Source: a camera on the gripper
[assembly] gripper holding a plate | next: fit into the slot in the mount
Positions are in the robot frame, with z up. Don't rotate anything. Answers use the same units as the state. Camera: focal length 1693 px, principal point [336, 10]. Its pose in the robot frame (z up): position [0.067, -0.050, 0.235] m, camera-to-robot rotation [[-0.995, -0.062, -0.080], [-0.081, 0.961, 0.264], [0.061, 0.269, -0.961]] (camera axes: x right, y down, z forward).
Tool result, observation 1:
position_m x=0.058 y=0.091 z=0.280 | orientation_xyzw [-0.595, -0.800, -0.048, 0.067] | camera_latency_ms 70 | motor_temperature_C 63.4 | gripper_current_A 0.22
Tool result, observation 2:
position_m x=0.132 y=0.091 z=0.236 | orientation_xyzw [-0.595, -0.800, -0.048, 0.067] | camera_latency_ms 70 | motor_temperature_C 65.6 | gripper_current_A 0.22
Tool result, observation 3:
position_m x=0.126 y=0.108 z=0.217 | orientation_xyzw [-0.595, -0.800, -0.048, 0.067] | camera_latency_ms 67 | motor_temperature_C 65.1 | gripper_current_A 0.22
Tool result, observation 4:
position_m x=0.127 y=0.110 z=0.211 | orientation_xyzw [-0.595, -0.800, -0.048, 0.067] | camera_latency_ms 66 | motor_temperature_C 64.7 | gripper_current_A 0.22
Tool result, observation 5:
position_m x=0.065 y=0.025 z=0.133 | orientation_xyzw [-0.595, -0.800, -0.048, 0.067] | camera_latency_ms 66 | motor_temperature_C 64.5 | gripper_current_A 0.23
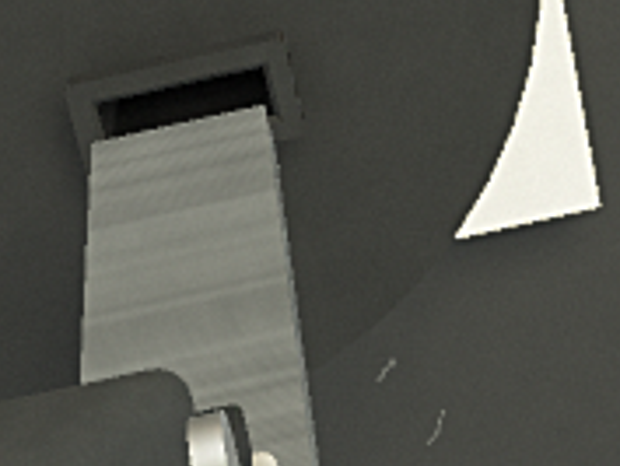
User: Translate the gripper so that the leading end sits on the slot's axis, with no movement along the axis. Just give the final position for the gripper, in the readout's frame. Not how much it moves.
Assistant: x=0.065 y=0.025 z=0.133
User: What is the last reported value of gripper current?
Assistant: 0.23 A
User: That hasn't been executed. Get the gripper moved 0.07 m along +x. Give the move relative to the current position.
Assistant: x=0.070 y=0.000 z=0.000
